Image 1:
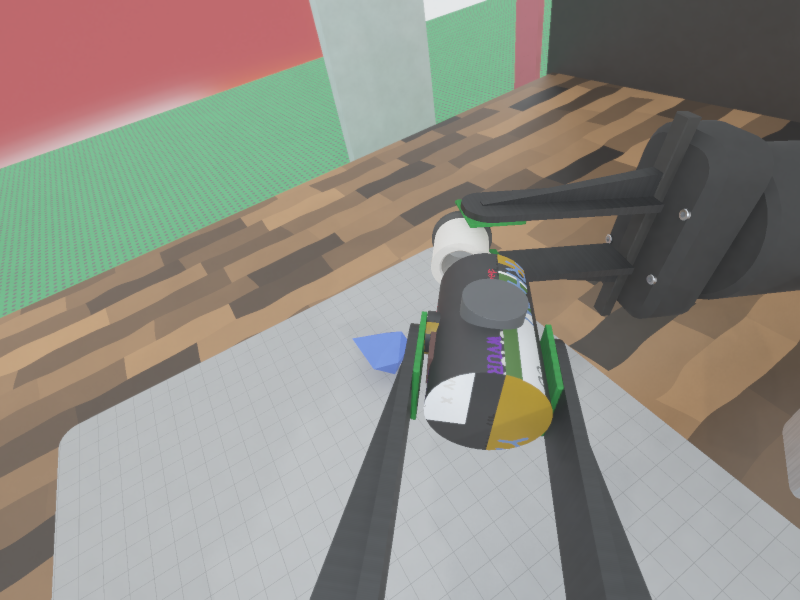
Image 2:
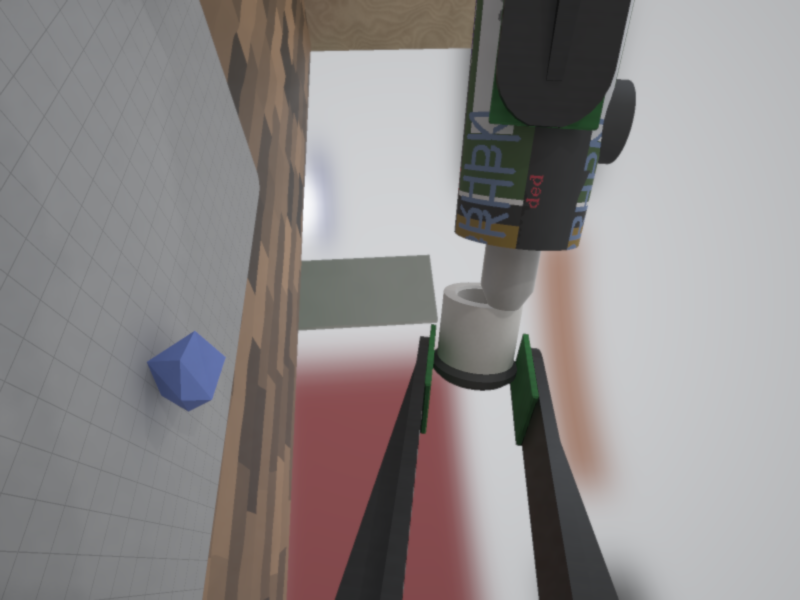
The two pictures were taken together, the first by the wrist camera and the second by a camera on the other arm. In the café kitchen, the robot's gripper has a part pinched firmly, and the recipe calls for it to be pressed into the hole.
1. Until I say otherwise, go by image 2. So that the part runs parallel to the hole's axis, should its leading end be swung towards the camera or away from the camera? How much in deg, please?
0°
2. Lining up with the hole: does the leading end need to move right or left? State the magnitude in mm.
6.2 mm left
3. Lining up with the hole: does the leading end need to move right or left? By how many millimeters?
6.2 mm left
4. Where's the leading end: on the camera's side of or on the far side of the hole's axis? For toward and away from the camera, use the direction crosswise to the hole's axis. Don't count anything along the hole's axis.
camera's side
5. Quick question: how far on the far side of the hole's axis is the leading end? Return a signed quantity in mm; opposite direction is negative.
-7.8
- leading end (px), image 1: (483, 260)
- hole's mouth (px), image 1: (460, 268)
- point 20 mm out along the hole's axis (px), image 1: (458, 299)
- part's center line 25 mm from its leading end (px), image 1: (484, 300)
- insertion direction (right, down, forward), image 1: [0.14, -0.63, 0.76]
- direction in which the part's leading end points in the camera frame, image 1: [0.14, -0.63, 0.76]
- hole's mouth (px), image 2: (483, 294)
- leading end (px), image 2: (503, 305)
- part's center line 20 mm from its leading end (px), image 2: (515, 234)
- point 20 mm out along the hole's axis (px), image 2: (492, 227)
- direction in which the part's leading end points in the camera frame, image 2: [-0.07, 0.94, 0.34]
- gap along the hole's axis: 0.2 mm
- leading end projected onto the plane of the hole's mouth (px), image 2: (503, 305)
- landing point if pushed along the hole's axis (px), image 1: (483, 260)
